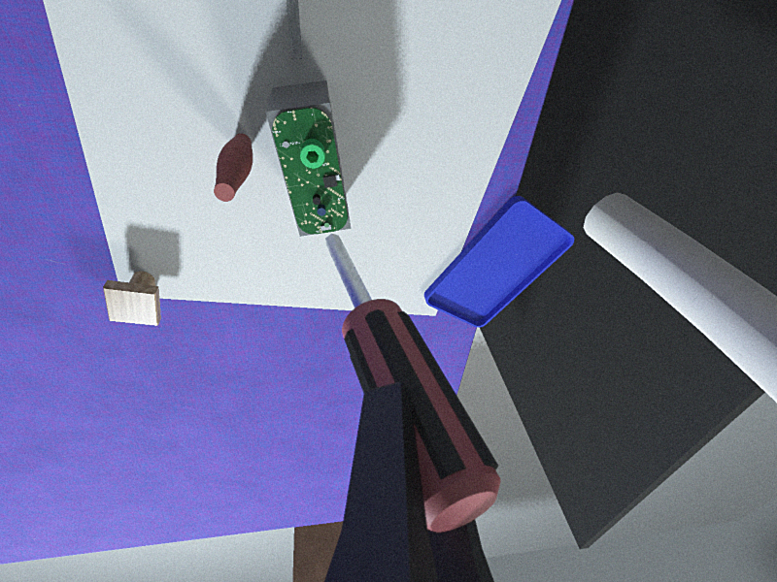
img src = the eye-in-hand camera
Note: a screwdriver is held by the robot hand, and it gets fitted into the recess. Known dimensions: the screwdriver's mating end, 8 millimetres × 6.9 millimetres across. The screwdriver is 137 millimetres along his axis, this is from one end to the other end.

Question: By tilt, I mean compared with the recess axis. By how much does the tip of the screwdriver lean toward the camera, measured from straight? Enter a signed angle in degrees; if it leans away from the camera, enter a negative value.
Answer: -1.5°
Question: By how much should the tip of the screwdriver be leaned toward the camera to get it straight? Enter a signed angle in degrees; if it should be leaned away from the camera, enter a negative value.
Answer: 1.5°
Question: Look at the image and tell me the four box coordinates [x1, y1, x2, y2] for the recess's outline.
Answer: [306, 150, 318, 162]
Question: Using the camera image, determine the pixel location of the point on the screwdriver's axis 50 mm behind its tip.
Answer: (361, 300)
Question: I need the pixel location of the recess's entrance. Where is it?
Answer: (312, 156)
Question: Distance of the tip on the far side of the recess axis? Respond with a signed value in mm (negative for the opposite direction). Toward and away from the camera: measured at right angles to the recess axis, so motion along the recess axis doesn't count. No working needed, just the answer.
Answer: 7.5
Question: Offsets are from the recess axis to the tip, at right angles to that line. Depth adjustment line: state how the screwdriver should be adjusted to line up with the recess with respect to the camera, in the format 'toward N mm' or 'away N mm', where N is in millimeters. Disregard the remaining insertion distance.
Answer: toward 7.5 mm
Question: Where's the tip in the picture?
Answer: (332, 239)
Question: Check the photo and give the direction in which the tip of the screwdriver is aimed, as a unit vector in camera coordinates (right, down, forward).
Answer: [-0.34, -0.61, 0.72]
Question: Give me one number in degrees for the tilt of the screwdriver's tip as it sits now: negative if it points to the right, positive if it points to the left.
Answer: +11.6°
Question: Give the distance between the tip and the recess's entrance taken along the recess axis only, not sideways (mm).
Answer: 88.8 mm
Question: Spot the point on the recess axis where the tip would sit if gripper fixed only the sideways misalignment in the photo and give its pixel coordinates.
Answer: (313, 226)
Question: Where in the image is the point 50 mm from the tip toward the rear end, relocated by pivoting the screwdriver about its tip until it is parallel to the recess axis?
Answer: (337, 306)
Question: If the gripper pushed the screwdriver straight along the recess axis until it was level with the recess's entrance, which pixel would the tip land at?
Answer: (326, 167)
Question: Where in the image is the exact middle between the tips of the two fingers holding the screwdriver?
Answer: (412, 408)
